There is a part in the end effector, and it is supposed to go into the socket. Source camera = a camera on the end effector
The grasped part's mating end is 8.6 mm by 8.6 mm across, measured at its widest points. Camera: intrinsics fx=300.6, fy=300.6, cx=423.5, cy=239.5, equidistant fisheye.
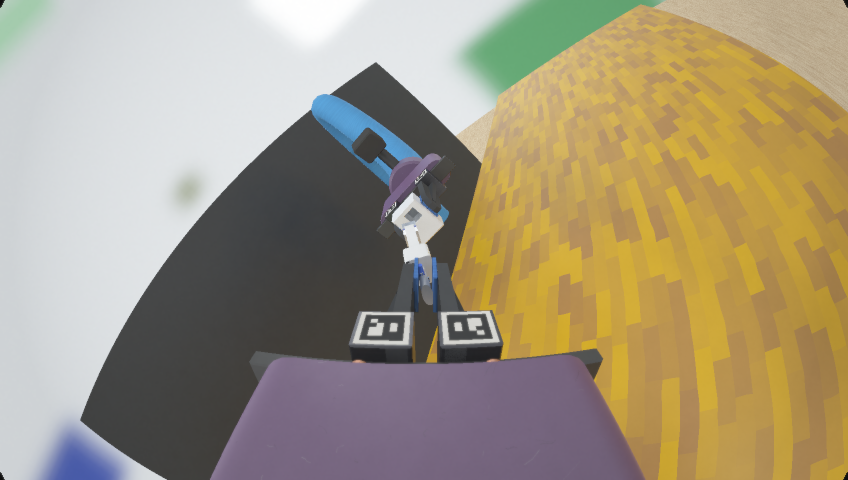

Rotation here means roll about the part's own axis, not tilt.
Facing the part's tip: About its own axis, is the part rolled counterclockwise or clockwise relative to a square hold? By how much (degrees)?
13 deg clockwise
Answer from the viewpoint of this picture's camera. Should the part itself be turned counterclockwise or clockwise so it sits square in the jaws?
Clockwise
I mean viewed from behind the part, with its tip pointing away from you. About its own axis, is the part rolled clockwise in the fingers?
No
